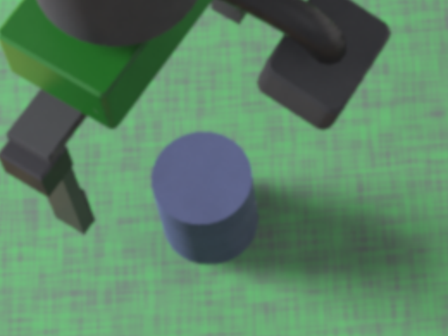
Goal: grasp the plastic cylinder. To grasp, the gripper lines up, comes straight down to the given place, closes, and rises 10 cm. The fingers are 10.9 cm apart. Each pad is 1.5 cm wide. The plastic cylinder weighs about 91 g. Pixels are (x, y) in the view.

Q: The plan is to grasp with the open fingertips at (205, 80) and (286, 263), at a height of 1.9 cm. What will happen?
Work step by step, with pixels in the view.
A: Way in: clear.
The fingers overlap it by 3.6 cm from their tips.
They only catch its edge, so the first finger pushes it aside.
Answer: A finger catches its edge, and pushes it aside.
